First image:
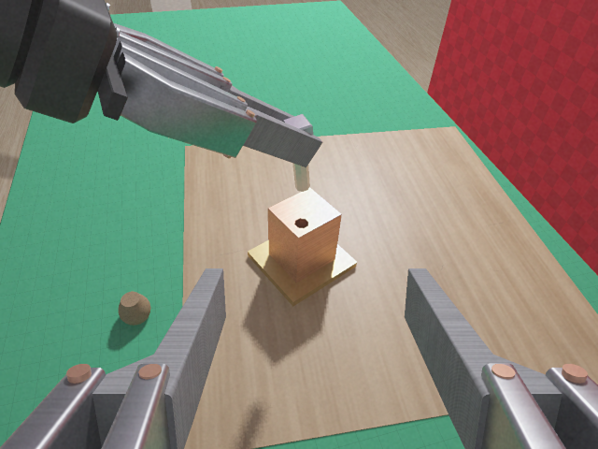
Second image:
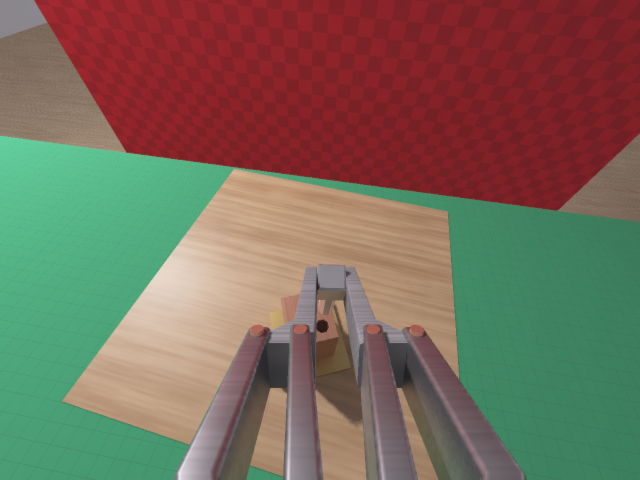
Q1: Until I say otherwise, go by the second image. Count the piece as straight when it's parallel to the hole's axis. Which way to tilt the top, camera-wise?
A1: Away from the camera.
